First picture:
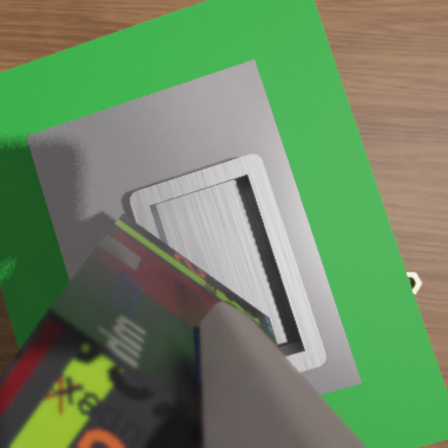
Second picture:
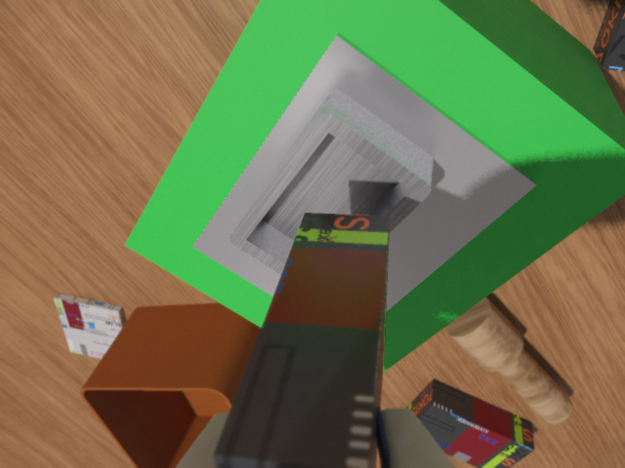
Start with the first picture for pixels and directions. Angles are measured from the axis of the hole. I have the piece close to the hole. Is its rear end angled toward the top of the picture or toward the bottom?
Bottom

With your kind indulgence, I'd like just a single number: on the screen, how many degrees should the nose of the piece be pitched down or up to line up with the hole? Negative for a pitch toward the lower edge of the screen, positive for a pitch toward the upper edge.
-7°

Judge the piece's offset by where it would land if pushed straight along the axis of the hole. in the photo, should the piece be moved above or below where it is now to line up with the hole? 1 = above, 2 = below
1

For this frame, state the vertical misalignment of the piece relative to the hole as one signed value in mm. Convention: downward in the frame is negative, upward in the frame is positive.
-4.0 mm

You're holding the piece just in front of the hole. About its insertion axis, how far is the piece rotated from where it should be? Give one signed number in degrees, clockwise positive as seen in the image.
-36°

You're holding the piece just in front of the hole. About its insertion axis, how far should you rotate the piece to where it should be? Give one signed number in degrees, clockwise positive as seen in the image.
+36°

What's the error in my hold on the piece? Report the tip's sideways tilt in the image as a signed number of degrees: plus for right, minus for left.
-4°

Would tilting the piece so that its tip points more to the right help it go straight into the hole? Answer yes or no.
yes

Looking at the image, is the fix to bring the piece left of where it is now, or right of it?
The fix is to bring it right.

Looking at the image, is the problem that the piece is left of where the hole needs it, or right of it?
It's left of it.

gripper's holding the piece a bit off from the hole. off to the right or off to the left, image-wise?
to the left
